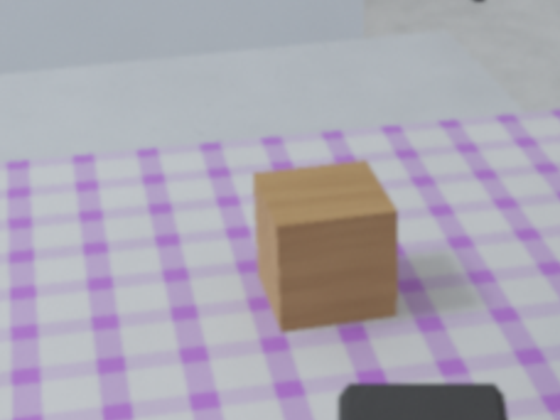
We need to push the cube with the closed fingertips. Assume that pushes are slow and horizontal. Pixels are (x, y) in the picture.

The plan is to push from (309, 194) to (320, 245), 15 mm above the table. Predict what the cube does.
It slides along with almost no turn.
